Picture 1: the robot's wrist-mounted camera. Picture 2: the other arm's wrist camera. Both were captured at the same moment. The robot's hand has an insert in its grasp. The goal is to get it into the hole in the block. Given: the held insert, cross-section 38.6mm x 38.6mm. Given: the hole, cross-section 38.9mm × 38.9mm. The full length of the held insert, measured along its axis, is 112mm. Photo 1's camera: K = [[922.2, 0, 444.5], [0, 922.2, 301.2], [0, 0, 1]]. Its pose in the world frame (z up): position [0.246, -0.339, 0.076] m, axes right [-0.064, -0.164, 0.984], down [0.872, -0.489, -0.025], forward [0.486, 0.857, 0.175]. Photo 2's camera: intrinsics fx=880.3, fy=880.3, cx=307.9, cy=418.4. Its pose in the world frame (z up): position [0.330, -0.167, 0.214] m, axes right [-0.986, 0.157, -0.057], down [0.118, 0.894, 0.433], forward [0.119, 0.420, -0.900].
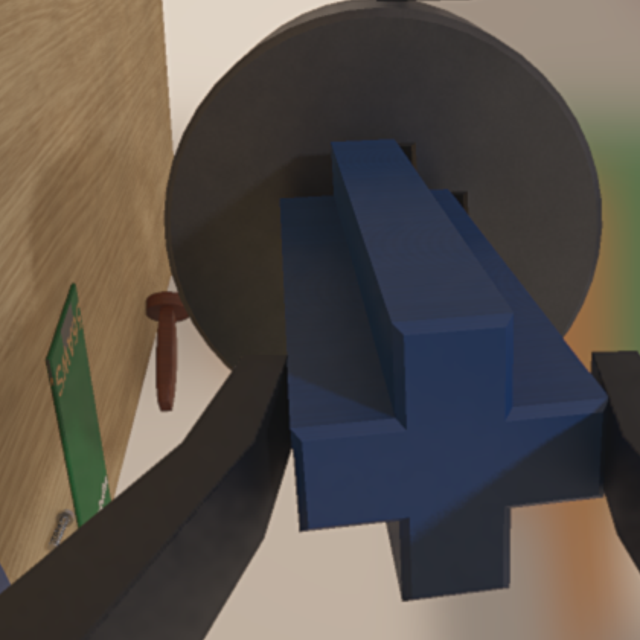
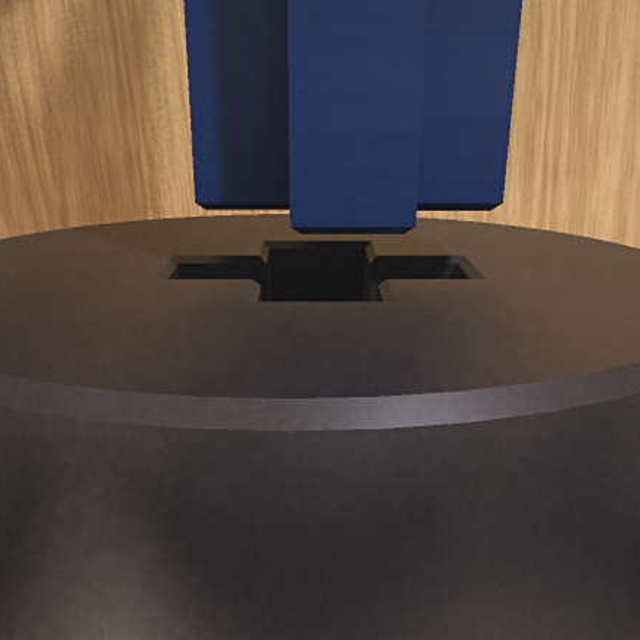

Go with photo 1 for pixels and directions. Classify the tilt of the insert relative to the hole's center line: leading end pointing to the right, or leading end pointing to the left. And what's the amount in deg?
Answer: left, 5°

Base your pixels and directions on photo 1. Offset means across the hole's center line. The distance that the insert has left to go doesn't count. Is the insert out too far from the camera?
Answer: No

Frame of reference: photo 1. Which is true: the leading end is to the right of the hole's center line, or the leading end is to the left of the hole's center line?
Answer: left

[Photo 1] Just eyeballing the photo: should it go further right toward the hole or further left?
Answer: It should go further right.
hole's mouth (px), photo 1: [384, 227]
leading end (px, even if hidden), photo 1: [365, 222]
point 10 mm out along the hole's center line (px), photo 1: [385, 239]
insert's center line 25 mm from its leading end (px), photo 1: [377, 254]
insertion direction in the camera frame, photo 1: [-0.09, -0.35, 0.93]
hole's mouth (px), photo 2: [318, 266]
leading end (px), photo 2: [346, 200]
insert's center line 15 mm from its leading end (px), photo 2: [349, 80]
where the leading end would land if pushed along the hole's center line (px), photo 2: [345, 260]
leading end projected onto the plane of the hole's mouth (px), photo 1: [365, 213]
